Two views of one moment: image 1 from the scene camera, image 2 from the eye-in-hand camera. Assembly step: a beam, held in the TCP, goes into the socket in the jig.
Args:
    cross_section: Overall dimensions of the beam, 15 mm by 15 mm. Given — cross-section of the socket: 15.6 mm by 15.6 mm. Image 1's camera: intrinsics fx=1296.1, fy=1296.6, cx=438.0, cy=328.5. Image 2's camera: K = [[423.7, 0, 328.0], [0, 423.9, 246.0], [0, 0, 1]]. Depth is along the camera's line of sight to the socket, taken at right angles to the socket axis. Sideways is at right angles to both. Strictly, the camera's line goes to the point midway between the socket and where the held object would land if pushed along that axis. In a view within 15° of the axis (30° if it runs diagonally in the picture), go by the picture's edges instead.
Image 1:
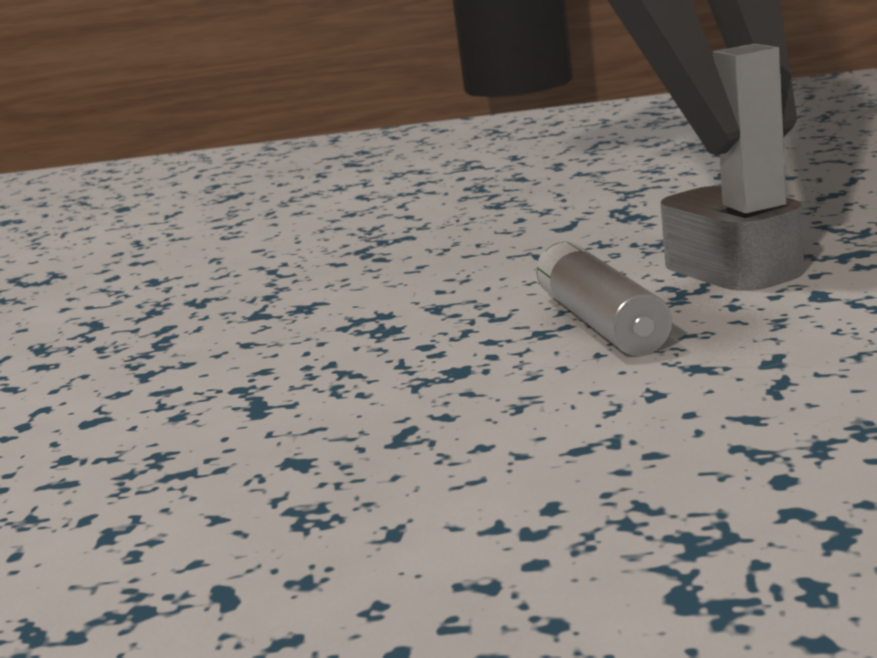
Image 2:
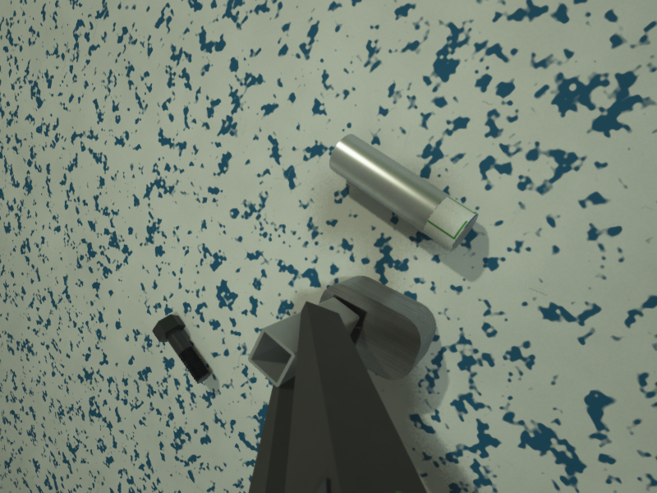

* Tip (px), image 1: (754, 203)
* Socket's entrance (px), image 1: (749, 207)
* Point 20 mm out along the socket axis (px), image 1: (745, 146)
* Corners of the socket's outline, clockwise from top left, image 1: (713, 209), (752, 198), (784, 205), (745, 217)
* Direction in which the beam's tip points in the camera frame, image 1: [0.13, 0.93, 0.33]
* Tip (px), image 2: (339, 320)
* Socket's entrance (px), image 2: (344, 320)
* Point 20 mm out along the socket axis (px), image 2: (321, 333)
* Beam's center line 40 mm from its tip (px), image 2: (285, 349)
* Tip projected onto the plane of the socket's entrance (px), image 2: (340, 319)
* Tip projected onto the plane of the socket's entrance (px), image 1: (754, 208)

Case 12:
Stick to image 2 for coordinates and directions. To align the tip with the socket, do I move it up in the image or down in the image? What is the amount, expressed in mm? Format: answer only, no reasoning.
Down, 1.3 mm

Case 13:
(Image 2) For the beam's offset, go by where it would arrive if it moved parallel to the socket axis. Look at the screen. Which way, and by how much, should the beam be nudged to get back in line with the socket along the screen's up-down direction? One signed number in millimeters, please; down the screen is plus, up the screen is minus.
+1.3 mm

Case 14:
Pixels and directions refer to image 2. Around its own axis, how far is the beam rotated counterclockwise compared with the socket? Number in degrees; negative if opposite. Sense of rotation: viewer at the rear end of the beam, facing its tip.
-9.3

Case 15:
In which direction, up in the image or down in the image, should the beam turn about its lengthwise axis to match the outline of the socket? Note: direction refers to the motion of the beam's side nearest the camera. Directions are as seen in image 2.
Up

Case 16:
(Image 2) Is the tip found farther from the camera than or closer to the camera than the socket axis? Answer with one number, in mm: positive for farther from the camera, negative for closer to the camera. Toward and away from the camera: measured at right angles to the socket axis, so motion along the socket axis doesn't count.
1.6

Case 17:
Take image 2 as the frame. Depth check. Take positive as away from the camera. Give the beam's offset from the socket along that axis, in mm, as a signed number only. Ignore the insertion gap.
+1.6

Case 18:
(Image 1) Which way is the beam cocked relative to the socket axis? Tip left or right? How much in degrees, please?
0.0 deg
